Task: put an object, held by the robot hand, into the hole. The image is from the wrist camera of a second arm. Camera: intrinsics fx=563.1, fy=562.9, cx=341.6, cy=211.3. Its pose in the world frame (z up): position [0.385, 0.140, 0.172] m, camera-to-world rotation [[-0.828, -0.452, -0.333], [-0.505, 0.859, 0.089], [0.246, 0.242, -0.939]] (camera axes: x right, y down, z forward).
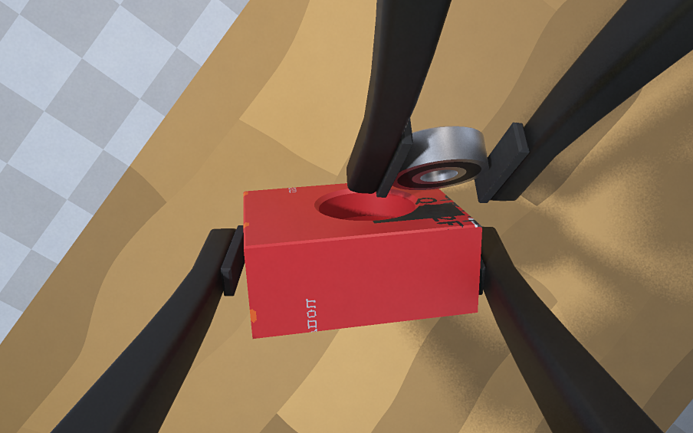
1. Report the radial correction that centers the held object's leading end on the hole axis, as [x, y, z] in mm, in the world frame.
[10.8, 6.7, -8.0]
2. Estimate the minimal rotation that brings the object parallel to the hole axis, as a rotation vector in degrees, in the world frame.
[-27, -18, 4]
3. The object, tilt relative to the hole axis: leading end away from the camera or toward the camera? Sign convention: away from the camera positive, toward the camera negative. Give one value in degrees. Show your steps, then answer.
If it were straight, the object would be seen about 74° from end-on
It's seen about 106° from end-on
Its rear end leans 106 - 74 = 32° away from the camera, so its leading end points toward the camera
Answer: -32
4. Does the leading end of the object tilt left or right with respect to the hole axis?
right
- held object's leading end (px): [438, 175]
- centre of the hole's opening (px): [366, 202]
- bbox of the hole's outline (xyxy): [318, 188, 414, 219]
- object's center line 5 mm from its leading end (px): [435, 152]
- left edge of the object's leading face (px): [389, 182]
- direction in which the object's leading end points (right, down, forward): [0.10, 0.97, -0.24]
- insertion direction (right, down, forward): [0.03, 0.94, 0.33]
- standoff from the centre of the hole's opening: 6.7 mm
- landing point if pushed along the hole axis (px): [438, 207]
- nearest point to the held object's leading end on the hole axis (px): [366, 172]
